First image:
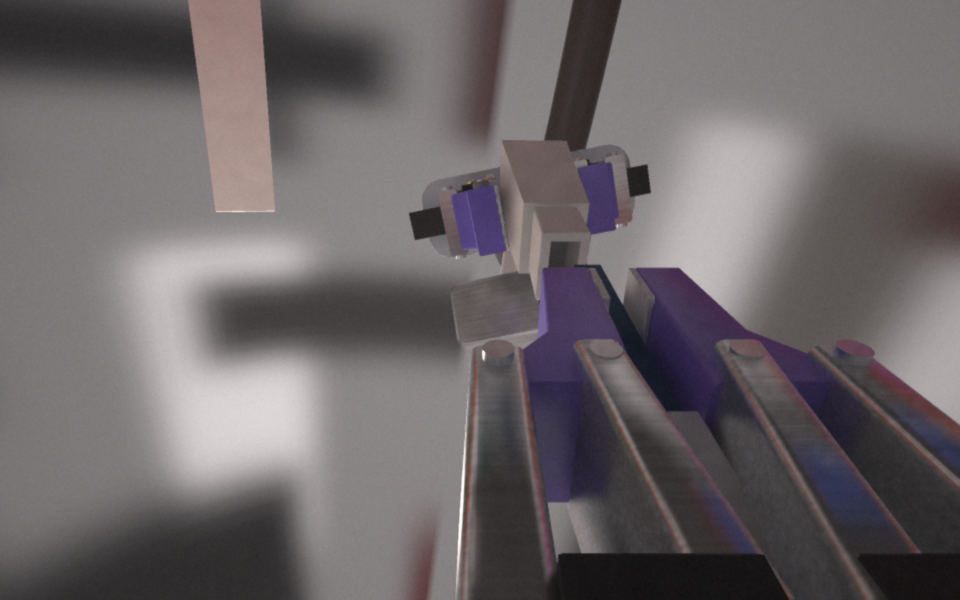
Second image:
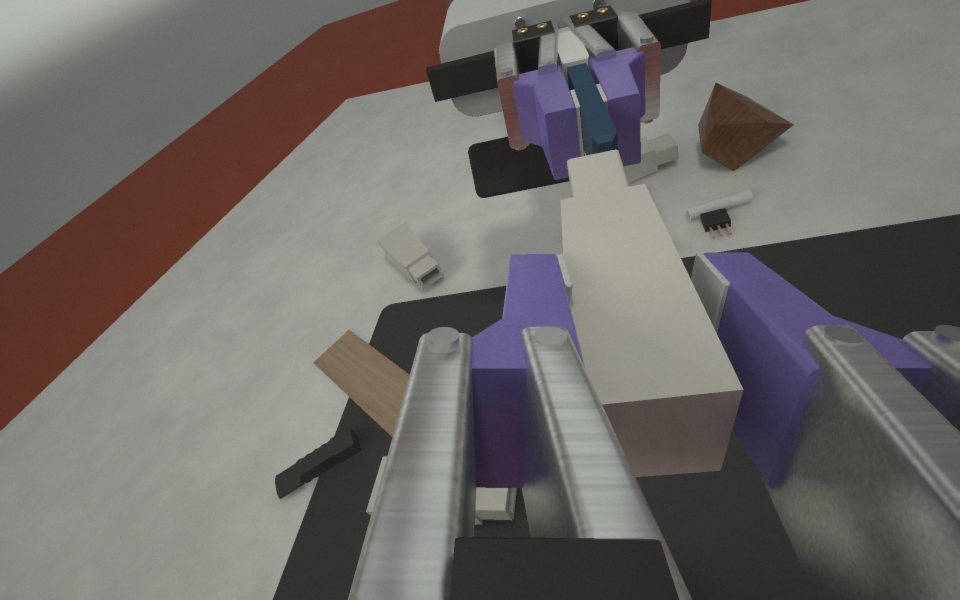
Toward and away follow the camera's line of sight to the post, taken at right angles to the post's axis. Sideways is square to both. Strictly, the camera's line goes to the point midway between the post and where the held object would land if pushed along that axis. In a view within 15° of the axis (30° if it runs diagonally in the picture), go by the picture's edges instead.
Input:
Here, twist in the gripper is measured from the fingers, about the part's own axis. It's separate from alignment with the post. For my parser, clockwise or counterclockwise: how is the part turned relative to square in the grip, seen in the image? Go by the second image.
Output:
counterclockwise
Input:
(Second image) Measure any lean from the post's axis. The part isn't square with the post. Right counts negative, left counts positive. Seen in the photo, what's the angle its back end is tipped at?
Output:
3°
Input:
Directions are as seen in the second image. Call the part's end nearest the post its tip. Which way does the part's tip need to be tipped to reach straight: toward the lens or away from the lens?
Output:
Away from the lens, by 5°.
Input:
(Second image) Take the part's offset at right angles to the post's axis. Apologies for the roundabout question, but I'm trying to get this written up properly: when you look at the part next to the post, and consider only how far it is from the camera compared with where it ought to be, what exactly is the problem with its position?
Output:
It's too far from the camera
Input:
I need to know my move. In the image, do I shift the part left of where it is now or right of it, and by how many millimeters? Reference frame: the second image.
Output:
Right of it, 5 mm
